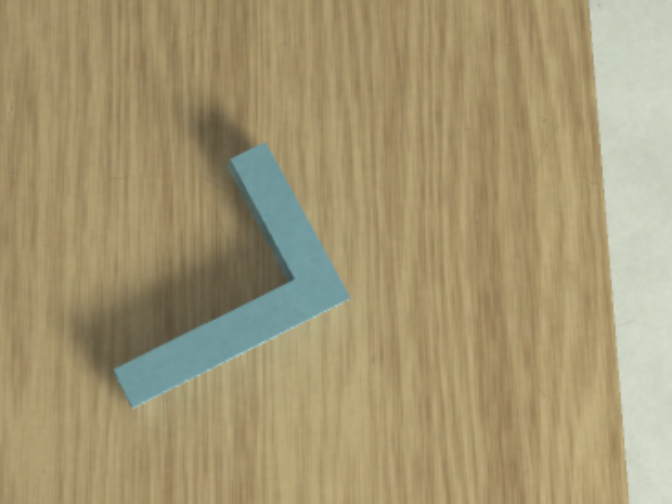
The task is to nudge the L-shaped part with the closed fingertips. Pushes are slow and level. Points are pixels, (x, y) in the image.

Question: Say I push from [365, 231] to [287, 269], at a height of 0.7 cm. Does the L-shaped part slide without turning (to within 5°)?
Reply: Yes
